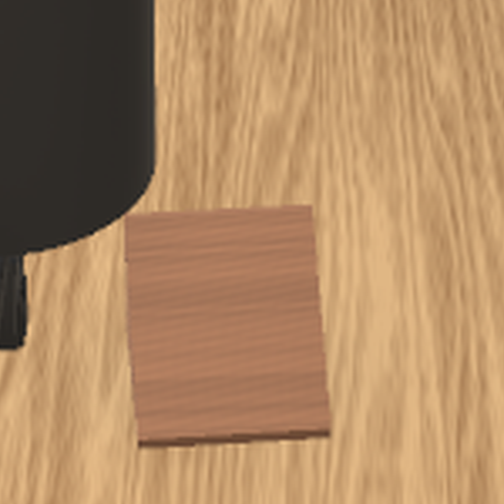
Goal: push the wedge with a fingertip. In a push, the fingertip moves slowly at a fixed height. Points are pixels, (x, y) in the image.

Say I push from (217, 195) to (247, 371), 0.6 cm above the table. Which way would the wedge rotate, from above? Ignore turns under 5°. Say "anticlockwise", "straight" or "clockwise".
clockwise
